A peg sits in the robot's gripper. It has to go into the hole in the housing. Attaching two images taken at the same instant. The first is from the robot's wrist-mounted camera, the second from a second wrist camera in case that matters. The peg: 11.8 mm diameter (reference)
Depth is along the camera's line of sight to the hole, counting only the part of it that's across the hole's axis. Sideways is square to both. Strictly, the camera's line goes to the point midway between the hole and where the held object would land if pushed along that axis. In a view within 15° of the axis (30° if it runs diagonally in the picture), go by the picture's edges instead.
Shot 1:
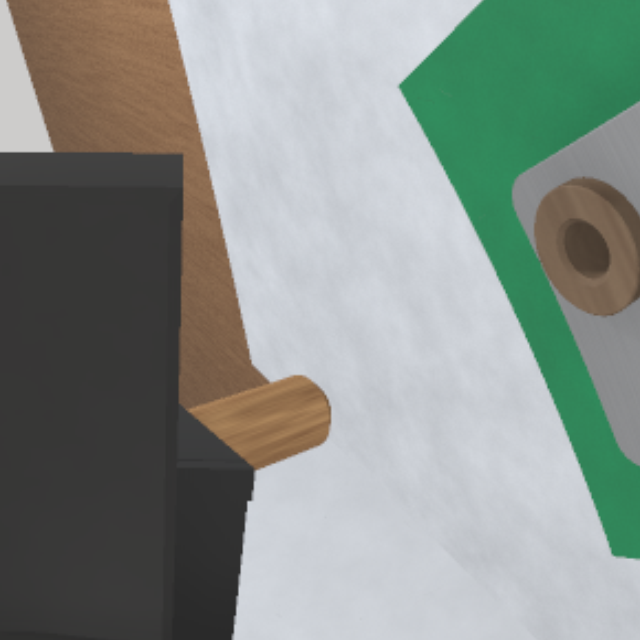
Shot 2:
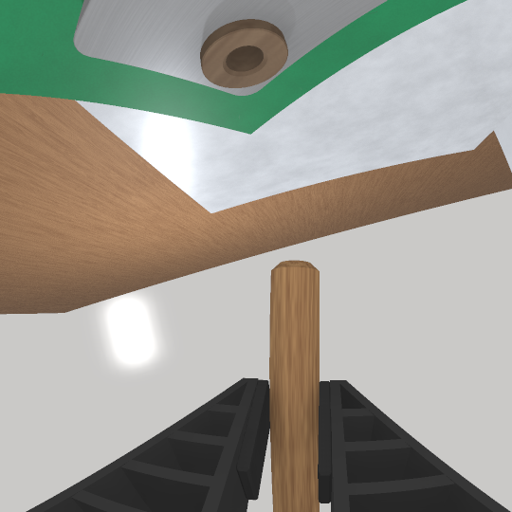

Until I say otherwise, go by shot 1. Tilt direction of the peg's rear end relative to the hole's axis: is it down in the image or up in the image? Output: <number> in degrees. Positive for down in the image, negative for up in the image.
-6
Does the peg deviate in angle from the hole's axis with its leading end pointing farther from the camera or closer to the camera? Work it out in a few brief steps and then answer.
If it were straight, the peg would be seen about 70° from end-on
It's seen about 54° from end-on
Its rear end leans 70 - 54 = 16° closer to the camera, so its leading end points farther from the camera
=> Farther
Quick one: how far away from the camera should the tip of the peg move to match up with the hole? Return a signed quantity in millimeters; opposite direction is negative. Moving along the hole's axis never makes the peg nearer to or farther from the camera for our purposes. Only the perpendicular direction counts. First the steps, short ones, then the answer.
Shot 1: leading end at (315, 407), hole at (583, 252)
Shot 2: leading end at (295, 263), hole at (245, 61)
Let g be the gap along the axis, d the offset away from shot 1's camera, and s the offset downward in shot 1
s ≈ -0.1 mm
In shot 1 it looks 47.3 mm out along the axis: 0.72 g + 0.69 d = 47.3
In shot 2 it looks -0.1 mm across the axis (right is positive): 0.74 d + 0.68 s = -0.1
Solving: g = 65.7 mm, d = 0.0 mm
=> 0.0
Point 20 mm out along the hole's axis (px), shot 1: (516, 293)
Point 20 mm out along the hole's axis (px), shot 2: (256, 109)
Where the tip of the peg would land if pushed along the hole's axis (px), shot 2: (245, 61)
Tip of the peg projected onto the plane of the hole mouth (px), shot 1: (583, 252)
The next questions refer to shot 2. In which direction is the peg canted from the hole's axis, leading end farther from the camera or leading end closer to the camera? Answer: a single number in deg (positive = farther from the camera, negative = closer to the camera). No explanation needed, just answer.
6
